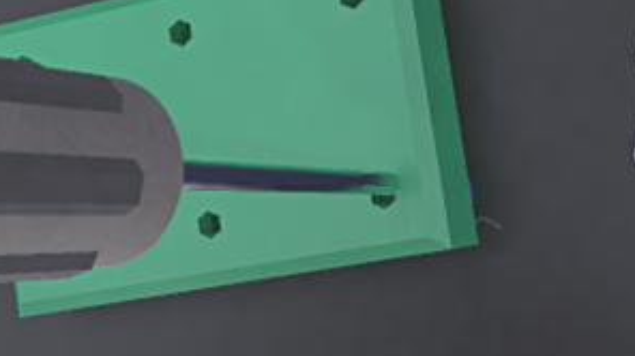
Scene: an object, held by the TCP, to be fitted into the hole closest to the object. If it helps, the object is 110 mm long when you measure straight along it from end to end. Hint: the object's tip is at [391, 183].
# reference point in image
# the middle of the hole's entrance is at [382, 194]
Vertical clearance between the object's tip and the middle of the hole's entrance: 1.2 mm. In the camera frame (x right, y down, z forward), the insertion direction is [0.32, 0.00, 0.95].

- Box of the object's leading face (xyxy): [381, 171, 400, 194]
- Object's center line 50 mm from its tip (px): [153, 173]
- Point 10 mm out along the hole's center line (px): [351, 196]
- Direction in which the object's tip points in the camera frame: [0.40, 0.04, 0.92]
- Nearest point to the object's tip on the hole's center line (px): [379, 194]
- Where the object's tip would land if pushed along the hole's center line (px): [394, 183]

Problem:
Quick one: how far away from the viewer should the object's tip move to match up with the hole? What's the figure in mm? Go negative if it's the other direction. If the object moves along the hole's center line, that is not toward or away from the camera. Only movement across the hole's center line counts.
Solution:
+1.7

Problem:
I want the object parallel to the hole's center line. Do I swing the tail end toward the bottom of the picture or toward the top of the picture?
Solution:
Down

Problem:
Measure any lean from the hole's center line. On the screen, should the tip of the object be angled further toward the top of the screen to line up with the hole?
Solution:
Yes

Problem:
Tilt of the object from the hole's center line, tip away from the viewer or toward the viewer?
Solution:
Toward
